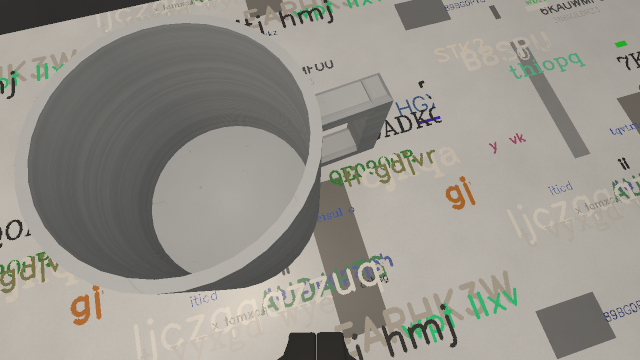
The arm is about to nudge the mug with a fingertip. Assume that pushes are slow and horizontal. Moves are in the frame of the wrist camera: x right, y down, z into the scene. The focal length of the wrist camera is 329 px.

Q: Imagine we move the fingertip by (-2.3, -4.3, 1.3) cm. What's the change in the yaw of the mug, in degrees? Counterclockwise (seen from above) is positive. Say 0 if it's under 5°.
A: 0

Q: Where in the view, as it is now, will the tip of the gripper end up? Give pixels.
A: (266, 244)

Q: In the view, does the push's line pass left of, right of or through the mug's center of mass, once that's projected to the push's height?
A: Through it
